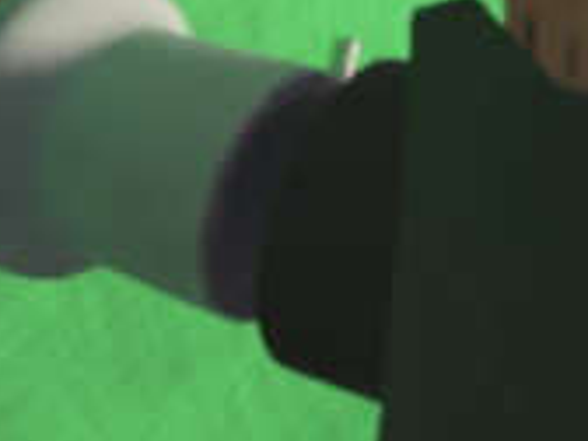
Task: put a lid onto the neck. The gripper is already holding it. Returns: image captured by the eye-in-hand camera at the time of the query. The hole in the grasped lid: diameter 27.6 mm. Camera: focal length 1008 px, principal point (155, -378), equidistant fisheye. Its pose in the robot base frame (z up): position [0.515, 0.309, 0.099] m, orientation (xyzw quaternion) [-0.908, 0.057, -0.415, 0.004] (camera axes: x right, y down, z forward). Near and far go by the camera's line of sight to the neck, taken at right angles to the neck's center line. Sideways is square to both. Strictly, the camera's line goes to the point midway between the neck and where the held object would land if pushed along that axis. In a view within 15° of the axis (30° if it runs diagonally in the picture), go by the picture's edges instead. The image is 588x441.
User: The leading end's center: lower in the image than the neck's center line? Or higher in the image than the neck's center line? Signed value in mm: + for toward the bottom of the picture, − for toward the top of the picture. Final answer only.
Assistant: -0.1
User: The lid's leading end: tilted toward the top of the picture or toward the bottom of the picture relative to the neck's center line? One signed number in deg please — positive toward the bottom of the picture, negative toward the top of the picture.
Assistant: 0
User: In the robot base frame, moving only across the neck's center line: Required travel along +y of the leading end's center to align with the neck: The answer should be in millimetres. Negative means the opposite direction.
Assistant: 0.0
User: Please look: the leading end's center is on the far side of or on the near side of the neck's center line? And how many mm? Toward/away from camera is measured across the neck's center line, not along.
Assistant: far side, 0.2 mm
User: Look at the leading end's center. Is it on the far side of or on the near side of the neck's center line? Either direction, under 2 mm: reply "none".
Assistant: none
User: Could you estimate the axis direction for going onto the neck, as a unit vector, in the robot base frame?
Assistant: [0.00, 0.00, -1.00]
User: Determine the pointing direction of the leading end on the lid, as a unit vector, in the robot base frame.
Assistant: [0.00, 0.00, -1.00]
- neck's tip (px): (290, 199)
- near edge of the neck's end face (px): (222, 177)
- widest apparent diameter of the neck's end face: 258 px
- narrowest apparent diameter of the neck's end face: 129 px
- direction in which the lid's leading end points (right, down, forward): [-0.75, 0.06, 0.66]
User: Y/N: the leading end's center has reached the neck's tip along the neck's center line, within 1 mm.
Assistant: no
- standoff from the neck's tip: 6.8 mm
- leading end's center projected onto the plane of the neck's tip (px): (291, 198)
